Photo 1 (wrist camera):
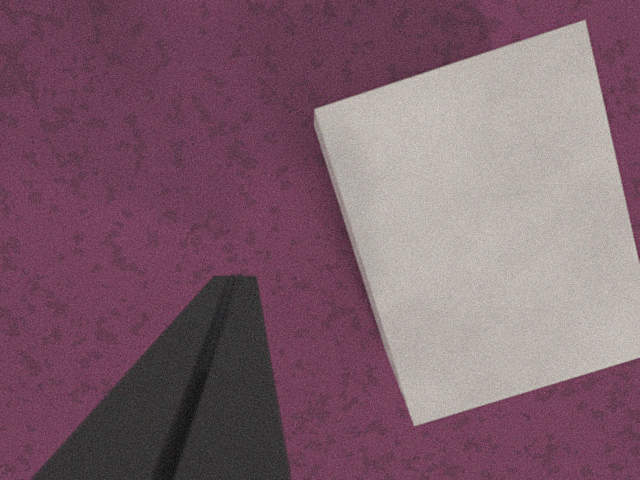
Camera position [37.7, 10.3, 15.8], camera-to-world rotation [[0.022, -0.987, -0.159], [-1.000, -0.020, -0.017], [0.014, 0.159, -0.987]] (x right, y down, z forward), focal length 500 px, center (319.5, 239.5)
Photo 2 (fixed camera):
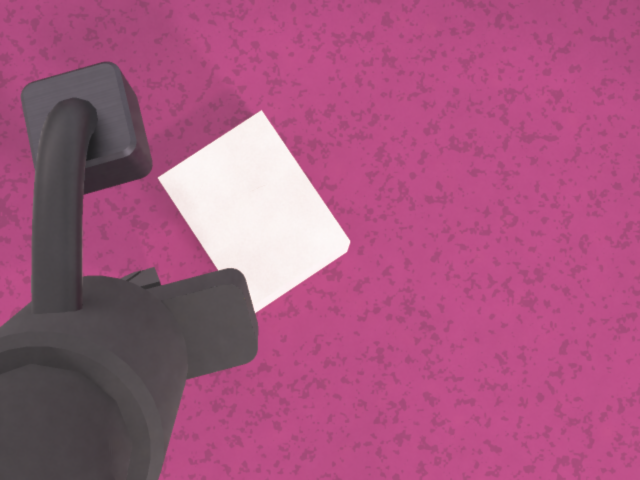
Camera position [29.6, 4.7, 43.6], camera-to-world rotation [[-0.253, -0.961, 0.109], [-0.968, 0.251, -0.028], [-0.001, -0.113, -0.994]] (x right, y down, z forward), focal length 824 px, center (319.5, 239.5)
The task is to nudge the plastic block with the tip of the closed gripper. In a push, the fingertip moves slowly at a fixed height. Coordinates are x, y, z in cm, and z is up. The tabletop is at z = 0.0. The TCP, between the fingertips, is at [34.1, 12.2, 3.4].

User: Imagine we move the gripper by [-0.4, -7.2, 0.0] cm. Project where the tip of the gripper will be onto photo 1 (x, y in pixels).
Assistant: [514, 318]

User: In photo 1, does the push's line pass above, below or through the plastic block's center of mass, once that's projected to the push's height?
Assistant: Below it

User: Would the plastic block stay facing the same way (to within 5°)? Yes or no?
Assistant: No
